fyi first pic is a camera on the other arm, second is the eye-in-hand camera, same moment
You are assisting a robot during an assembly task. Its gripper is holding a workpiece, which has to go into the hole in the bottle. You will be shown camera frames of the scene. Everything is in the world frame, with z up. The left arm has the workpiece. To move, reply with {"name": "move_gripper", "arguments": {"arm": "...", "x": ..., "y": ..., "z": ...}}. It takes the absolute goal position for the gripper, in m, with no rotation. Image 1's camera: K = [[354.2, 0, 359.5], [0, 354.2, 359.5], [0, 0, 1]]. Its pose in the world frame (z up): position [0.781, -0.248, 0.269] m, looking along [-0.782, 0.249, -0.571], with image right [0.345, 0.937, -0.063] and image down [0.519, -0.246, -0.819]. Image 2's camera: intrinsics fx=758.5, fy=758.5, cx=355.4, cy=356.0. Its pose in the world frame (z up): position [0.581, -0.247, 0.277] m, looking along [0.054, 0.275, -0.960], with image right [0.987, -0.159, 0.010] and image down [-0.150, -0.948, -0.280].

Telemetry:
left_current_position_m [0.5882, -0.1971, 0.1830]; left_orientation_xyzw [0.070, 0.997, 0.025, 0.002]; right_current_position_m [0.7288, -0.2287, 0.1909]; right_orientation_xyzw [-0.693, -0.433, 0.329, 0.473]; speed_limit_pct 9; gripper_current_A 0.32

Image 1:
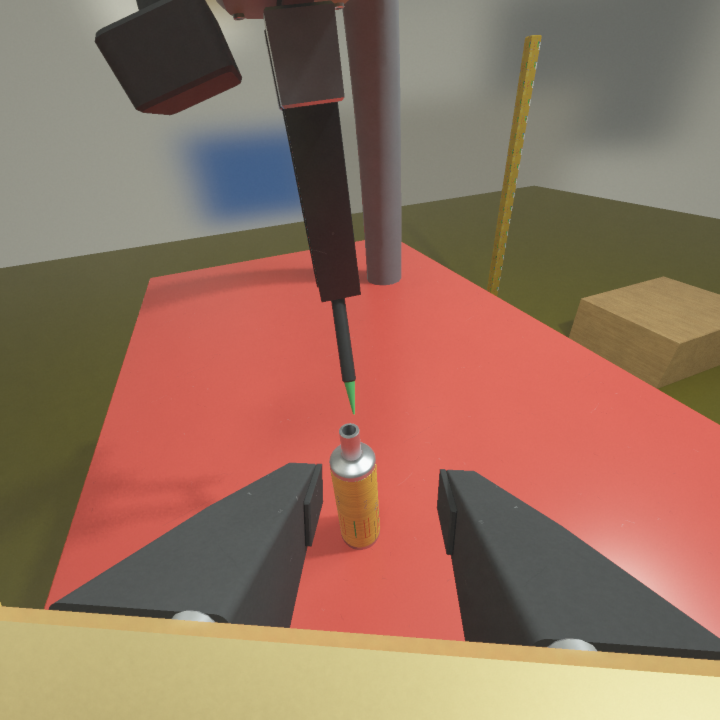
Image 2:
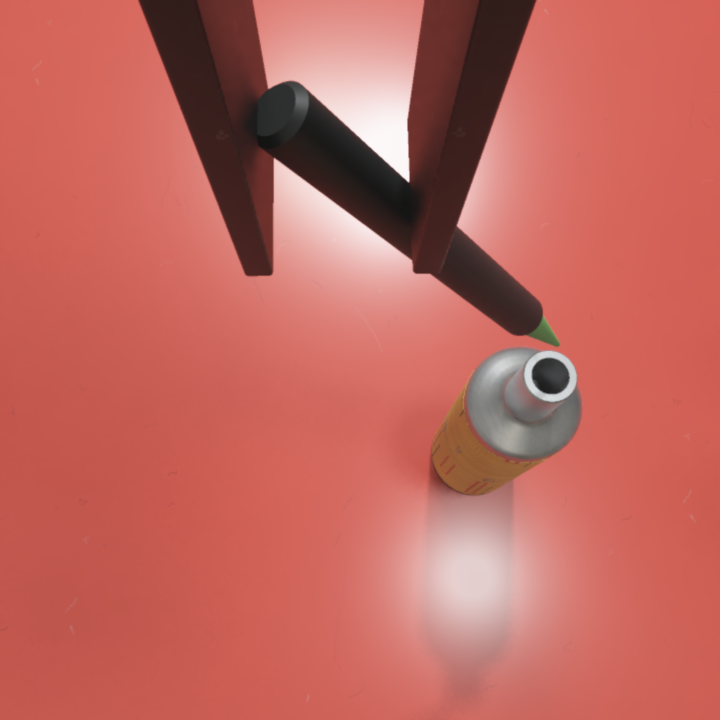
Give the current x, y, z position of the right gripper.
[0.7288, -0.2287, 0.1909]
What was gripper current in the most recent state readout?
0.32 A
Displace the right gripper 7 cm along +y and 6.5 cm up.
{"name": "move_gripper", "arguments": {"arm": "right", "x": 0.7288, "y": -0.1587, "z": 0.2559}}
